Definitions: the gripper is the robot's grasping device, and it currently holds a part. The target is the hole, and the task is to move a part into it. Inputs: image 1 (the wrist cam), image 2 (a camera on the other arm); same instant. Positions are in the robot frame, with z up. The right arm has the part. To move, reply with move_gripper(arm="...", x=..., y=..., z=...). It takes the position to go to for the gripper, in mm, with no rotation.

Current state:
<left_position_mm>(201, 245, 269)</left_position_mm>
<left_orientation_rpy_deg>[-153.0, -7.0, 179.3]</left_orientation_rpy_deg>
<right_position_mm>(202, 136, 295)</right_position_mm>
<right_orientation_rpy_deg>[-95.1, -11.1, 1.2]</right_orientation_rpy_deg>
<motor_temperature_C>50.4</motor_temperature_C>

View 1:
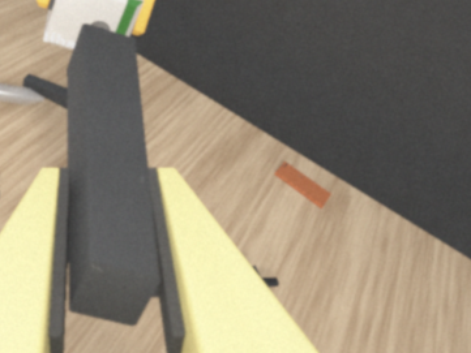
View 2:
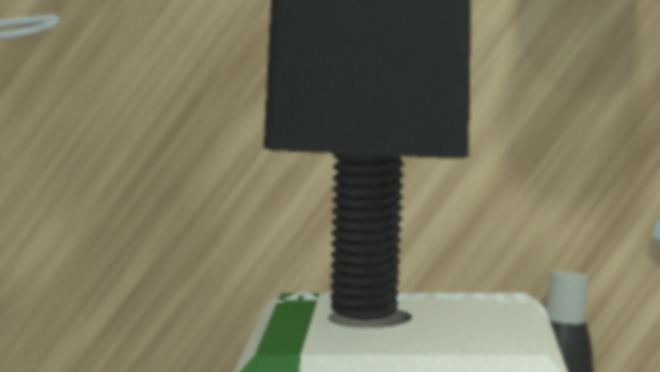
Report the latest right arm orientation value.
[-95.1, -11.1, 1.2]

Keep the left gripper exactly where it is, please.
move_gripper(arm="left", x=201, y=245, z=269)
